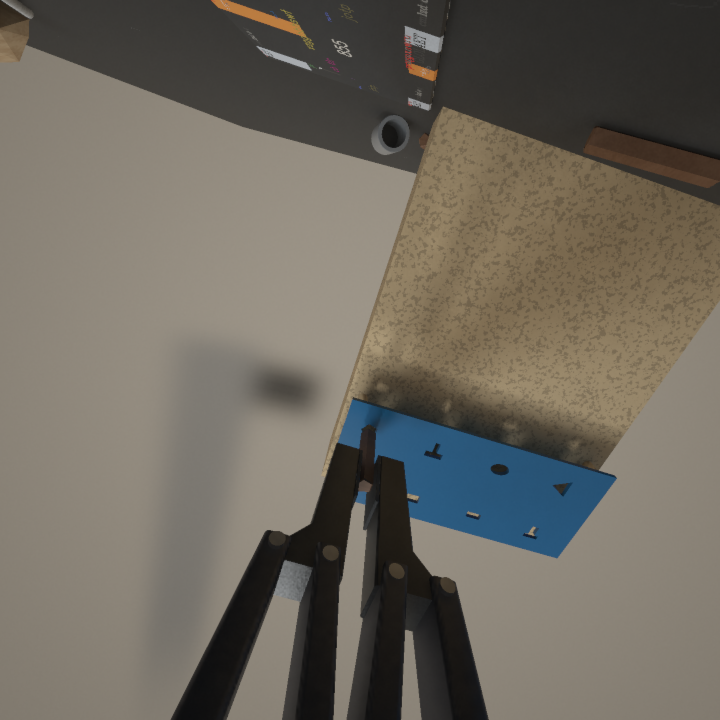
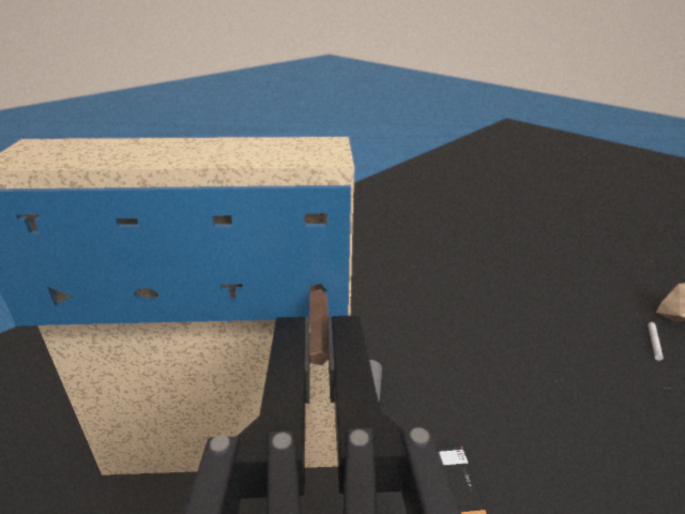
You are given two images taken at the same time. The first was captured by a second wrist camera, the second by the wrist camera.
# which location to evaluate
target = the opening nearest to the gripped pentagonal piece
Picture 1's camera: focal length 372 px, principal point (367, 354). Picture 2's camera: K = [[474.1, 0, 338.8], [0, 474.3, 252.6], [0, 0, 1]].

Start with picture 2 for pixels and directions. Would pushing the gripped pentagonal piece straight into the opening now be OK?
Yes. It's lined up and straight, so push it straight in.
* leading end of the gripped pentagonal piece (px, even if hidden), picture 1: (368, 434)
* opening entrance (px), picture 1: (369, 431)
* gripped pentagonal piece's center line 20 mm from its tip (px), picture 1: (366, 462)
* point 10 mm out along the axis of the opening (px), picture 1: (368, 444)
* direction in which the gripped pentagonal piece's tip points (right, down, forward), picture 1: [0.05, -0.38, 0.92]
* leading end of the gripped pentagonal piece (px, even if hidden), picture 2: (317, 295)
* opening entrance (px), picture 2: (317, 291)
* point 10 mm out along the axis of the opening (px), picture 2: (317, 307)
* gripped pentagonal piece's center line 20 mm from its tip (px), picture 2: (318, 330)
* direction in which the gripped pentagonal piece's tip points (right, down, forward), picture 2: [-0.04, -0.54, 0.84]
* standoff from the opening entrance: 3 mm
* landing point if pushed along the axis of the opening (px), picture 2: (317, 291)
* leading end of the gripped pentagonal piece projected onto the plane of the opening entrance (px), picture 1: (368, 431)
